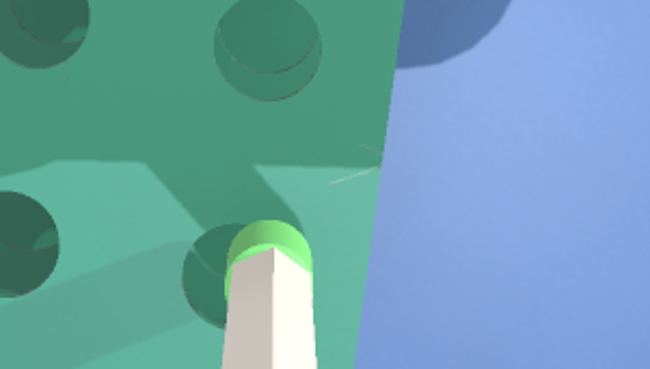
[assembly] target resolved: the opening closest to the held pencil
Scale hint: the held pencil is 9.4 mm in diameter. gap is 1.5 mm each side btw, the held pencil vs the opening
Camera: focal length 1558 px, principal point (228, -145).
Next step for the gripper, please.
Shift the held pencil 3.7 mm to the left and 3.8 mm further from the camera. Then slide it straight in.
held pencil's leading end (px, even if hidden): (269, 258)
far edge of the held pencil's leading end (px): (267, 291)
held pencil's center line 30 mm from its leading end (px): (267, 352)
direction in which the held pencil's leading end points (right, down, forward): [0.03, -0.03, 1.00]
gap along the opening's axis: 4.7 mm
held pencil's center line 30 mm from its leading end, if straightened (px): (267, 352)
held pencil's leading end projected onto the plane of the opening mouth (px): (269, 246)
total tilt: 0 degrees
